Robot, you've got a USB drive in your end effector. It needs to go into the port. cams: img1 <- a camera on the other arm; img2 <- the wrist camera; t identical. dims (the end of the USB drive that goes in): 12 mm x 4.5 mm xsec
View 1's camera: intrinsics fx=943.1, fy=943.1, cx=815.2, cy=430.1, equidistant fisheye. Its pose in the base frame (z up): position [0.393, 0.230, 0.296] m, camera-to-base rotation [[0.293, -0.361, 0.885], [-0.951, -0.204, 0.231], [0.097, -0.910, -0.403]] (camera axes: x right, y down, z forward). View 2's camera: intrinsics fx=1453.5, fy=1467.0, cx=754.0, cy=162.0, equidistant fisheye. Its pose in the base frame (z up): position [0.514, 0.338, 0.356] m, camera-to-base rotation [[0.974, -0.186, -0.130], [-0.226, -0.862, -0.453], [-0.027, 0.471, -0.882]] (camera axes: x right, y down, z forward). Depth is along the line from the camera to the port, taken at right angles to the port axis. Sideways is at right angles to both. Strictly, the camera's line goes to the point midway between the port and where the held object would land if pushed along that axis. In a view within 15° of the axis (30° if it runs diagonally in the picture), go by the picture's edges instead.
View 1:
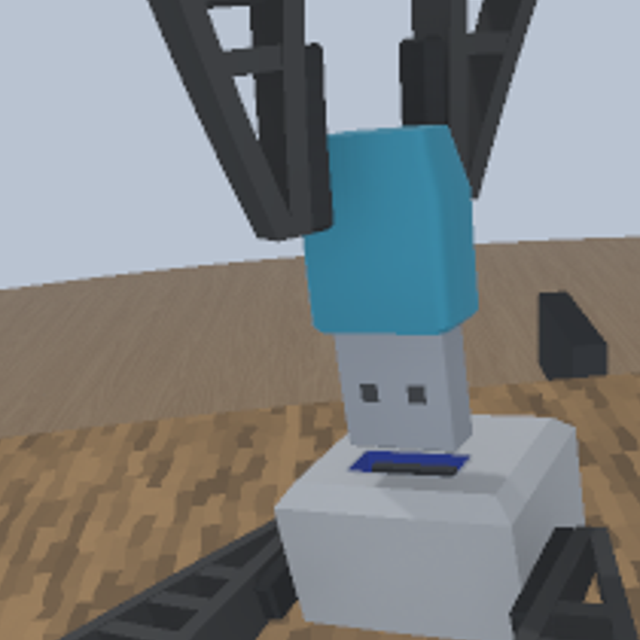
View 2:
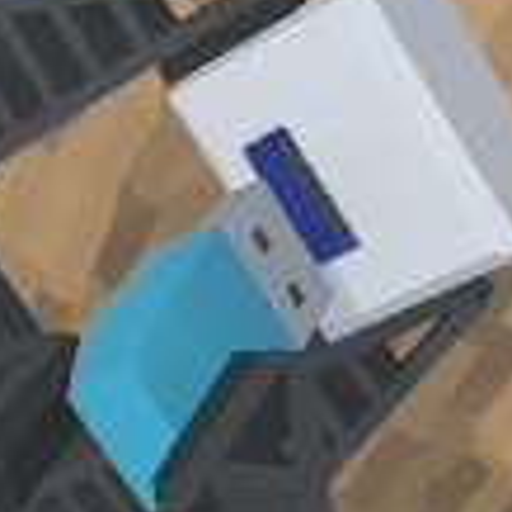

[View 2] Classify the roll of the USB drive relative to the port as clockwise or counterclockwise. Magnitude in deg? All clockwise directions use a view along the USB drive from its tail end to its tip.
Clockwise, 2°
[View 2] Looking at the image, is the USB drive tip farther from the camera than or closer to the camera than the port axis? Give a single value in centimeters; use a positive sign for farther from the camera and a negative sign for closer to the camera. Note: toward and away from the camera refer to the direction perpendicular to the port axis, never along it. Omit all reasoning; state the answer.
+0.3
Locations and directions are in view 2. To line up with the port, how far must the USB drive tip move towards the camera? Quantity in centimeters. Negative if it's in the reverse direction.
+0.3
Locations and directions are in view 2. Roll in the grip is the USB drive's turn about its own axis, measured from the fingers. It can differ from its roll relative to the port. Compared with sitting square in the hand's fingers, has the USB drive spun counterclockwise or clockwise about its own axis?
Counterclockwise
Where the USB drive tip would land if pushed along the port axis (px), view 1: [416, 474]
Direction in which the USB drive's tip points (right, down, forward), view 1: [-0.02, 0.93, 0.38]
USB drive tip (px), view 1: [411, 440]
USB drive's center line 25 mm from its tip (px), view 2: [168, 406]
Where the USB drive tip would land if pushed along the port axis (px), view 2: [294, 225]
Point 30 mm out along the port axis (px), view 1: [369, 168]
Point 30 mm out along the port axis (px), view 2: [156, 388]
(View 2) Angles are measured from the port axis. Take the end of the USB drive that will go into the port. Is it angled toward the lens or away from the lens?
Away from the lens
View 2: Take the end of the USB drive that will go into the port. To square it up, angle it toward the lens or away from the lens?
Toward the lens
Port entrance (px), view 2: [301, 197]
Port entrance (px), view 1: [408, 463]
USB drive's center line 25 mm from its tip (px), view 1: [383, 184]
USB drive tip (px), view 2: [279, 245]
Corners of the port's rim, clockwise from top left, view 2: [241, 148], [283, 125], [361, 245], [318, 266]
